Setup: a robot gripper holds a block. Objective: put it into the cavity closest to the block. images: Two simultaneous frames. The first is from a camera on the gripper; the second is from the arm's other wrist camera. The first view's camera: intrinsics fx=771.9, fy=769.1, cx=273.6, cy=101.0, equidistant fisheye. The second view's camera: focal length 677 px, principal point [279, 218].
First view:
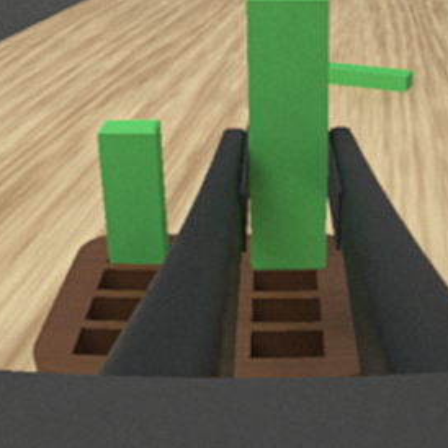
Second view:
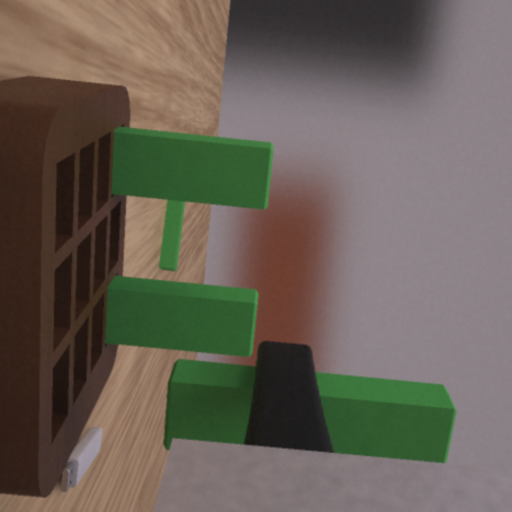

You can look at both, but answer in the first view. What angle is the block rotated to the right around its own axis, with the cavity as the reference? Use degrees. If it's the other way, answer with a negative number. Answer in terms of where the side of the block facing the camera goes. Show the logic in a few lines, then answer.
Across its tip, its midline runs from [255, 260] to [320, 259]
Matched to the cavity, that would run from [255, 260] to [320, 259]
So it's rolled about 0°
Final answer: 0

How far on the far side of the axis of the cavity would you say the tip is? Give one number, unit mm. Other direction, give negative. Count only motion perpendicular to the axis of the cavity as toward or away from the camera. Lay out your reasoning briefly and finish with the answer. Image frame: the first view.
The first view: tip at [288, 260], cavity at [287, 343]
The second view: tip at [168, 403], cavity at [60, 392]
Let g be the gap along the axis, d the offset away from the first view's camera, and s the offset to the right in the first view
s ≈ 0.2 mm
In the first view it looks 18.3 mm out along the axis: 0.82 g + 0.58 d = 18.3
In the second view it looks 0.0 mm across the axis (down is positive): -0.5 d + 0.86 s = 0.0
Solving: g = 22.1 mm, d = 0.3 mm
Final answer: 0.3

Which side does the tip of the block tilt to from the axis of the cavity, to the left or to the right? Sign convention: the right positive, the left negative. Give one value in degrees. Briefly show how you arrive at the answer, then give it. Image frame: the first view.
Tip at [288, 260]
50 mm back along its center line: [287, 33]
If it were straight, that would be at [287, 33]
The difference has a component of 0.6 px to the right
At about 5.13 px/mm, that's 0.6 / 5.13 = 0.1 mm
Its back end leans asin(0.1 / 50) = 0° that way
Final answer: 0
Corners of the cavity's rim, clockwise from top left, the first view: [250, 330], [323, 329], [326, 357], [249, 358]
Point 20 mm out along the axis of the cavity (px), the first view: [287, 269]
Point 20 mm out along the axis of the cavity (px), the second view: [157, 401]
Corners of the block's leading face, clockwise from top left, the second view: [173, 363], [169, 421], [163, 444], [167, 382]
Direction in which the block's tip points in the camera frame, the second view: [-0.99, -0.10, -0.03]
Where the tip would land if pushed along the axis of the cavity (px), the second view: [61, 393]
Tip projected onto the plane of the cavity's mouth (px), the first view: [288, 343]
